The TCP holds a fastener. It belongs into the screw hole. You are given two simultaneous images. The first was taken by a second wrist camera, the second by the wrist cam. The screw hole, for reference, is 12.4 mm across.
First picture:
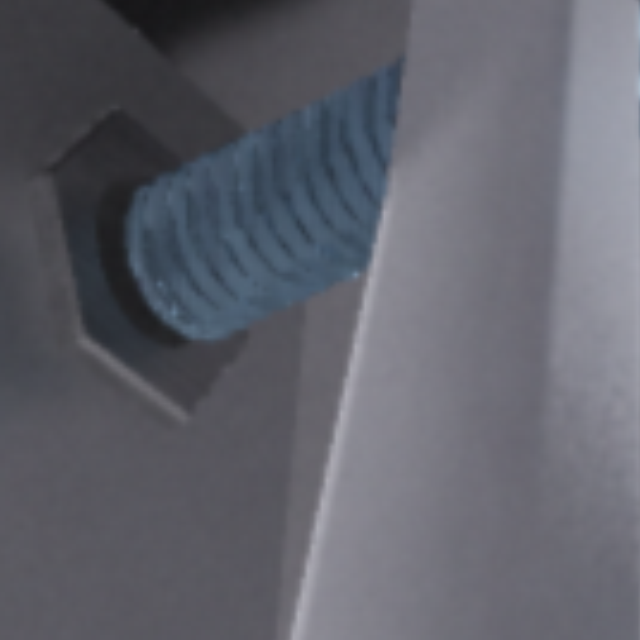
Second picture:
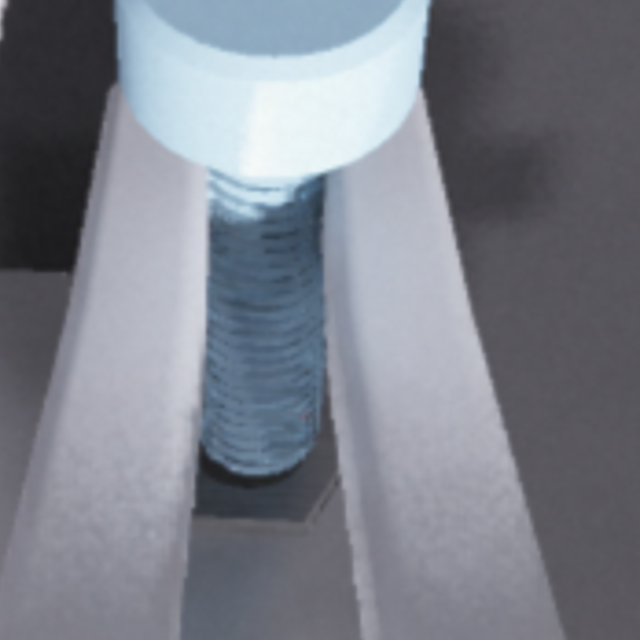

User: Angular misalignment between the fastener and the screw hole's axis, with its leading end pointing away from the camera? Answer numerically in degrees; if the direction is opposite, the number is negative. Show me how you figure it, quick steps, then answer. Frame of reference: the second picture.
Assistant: Leading end at (257, 423)
50 mm back along its center line: (269, 52)
If it were straight, that would be at (323, 52)
The difference has a component of 7.4 px toward the camera
At about 9.32 px/mm, that's 7.4 / 9.32 = 0.8 mm
Its rear end leans asin(0.8 / 50) = 1° that way, so its leading end points away from the camera
Answer: 1

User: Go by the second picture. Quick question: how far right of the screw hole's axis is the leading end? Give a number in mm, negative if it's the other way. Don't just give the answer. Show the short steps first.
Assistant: Leading end at (257, 423), screw hole at (245, 431)
Gap along the axis ≈ 1.6 mm
Pushed straight in, it lands at (255, 432)
Its miss has a component of 10.4 px right
Scale that way ≈ 10.53 px/mm
Offset = 10.4 / 10.53 = 1.0 mm
Answer: 1.0

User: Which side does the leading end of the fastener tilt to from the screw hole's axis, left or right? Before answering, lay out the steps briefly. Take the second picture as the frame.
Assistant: Leading end at (257, 423)
50 mm back along its center line: (269, 52)
If it were straight, that would be at (323, 52)
The difference has a component of 53.8 px left
At about 13.25 px/mm, that's 53.8 / 13.25 = 4.1 mm
Its rear end leans asin(4.1 / 50) = 5° that way, so its leading end points right
Answer: right
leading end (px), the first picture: (182, 260)
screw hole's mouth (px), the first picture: (154, 259)
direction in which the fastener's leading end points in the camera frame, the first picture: [-0.81, 0.42, 0.42]
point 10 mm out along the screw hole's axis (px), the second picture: (255, 370)
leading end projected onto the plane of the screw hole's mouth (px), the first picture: (163, 268)

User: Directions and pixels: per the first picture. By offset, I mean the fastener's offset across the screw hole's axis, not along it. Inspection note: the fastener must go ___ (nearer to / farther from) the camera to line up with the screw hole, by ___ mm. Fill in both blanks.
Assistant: Nearer to, 0.6 mm

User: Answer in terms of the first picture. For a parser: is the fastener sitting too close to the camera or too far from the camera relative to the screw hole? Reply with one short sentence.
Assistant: It is too far from the camera.
